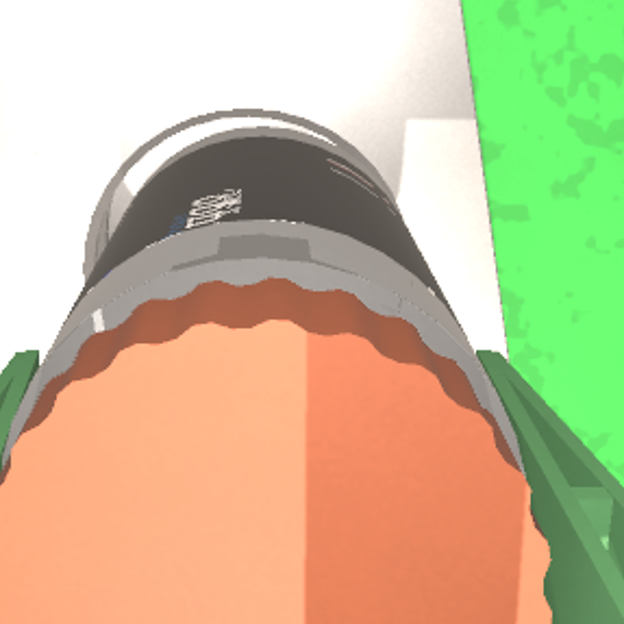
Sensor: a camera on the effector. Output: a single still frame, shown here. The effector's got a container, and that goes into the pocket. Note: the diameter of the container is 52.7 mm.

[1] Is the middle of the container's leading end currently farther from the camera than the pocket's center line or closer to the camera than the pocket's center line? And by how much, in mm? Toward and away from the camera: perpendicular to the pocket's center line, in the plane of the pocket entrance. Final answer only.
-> closer, 5.4 mm

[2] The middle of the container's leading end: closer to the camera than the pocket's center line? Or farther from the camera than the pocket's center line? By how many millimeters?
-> closer, 5.4 mm

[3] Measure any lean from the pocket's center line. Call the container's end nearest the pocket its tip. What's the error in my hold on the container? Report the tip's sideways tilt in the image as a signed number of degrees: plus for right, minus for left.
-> 2.6°

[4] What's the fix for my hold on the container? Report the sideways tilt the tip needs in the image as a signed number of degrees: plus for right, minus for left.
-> -2.6°

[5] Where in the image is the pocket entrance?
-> (246, 270)

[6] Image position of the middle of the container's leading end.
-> (261, 270)

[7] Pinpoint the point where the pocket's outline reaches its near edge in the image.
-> (227, 119)

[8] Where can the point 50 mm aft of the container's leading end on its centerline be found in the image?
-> (260, 378)

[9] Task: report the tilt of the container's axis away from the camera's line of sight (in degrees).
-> 16.4 degrees

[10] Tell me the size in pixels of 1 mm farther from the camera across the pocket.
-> 4.9

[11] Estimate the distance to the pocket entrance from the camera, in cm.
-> 21.2 cm

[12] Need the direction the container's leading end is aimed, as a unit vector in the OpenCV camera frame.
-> [0.04, -0.14, 0.99]

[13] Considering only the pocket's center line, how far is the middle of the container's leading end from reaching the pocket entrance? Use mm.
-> 19.3 mm

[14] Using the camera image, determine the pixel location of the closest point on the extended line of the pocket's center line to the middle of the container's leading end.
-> (250, 301)

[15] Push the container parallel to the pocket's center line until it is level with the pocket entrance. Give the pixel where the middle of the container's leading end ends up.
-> (257, 242)

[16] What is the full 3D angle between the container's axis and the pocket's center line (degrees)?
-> 2.6 degrees

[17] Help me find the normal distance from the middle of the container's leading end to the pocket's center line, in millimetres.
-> 6.1 mm
